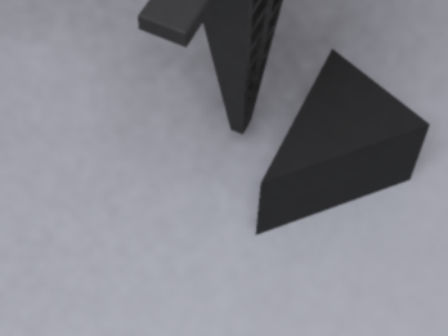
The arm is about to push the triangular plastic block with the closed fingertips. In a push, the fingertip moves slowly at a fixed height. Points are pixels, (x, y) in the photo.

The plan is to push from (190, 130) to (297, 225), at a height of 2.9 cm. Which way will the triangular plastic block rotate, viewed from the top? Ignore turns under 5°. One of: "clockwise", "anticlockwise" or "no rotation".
anticlockwise
